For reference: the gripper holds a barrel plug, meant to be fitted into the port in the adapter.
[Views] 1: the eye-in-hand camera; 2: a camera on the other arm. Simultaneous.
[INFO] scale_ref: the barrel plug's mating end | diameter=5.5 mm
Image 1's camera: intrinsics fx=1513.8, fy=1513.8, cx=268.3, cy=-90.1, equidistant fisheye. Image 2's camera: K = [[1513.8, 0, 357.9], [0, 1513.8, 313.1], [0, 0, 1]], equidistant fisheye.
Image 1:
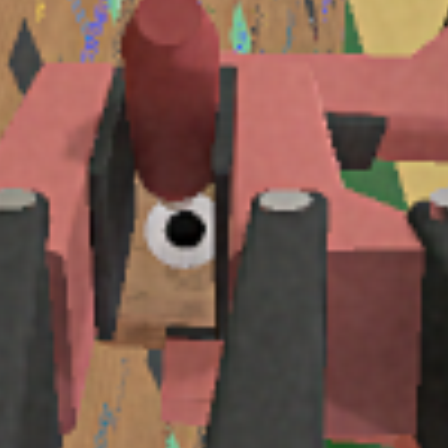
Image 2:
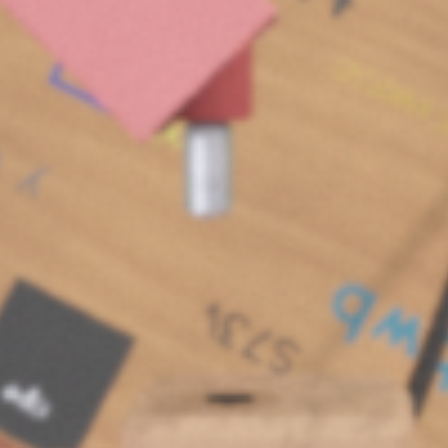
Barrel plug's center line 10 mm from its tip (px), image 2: [207, 127]
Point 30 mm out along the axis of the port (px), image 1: [172, 152]
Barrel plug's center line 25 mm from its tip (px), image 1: [173, 117]
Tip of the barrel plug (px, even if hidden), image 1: [177, 192]
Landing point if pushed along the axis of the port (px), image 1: [185, 243]
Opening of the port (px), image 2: [229, 399]
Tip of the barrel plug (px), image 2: [208, 216]
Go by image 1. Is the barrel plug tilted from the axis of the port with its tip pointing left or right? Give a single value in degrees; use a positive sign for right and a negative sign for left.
-2
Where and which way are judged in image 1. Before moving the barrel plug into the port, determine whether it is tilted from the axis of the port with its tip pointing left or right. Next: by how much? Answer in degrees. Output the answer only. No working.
2 degrees left
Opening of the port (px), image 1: [185, 229]
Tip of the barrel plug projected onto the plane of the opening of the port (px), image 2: [211, 399]
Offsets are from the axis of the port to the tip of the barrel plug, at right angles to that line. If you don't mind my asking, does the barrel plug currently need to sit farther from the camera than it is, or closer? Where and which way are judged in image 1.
farther
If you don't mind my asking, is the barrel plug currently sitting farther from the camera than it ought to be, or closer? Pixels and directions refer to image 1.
closer
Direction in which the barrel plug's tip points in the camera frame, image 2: [0.00, 0.98, 0.20]
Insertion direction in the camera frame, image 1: [0.00, 0.51, 0.86]
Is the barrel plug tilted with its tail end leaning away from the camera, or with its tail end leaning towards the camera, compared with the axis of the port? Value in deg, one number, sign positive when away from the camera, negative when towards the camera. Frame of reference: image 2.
-2
